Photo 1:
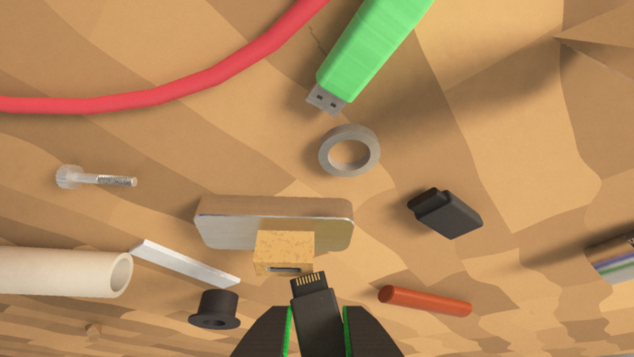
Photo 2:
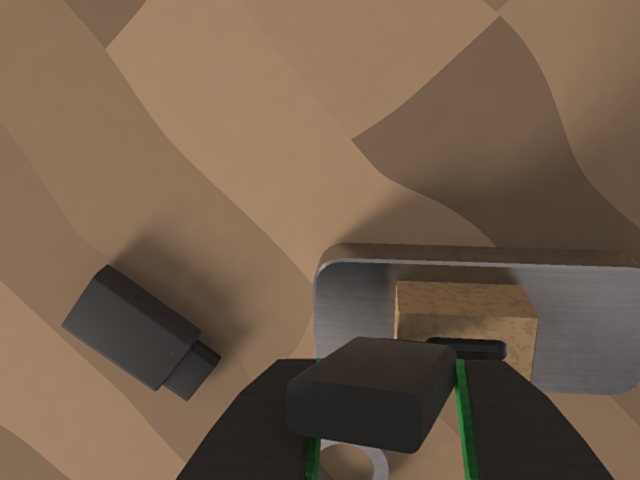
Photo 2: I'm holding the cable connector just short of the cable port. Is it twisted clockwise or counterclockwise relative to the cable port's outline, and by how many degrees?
Counterclockwise, 3 degrees.
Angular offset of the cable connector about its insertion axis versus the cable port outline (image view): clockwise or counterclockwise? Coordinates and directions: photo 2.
counterclockwise
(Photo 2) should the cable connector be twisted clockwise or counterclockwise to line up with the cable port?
clockwise
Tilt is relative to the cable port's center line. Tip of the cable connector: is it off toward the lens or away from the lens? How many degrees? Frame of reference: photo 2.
Away from the lens, 18°
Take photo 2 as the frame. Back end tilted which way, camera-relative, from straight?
Toward the camera.
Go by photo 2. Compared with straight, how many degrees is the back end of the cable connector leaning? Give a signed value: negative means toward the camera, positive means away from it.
-18°
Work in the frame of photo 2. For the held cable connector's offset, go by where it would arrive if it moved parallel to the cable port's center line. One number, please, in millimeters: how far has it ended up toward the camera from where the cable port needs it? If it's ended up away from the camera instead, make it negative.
+2.9 mm
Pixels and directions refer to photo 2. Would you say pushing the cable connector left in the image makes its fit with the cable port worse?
Yes
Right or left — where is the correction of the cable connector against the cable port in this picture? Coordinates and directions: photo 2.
Right
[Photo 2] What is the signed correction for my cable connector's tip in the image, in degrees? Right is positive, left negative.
-12°
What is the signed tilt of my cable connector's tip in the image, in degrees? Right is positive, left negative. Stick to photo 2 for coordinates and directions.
12°
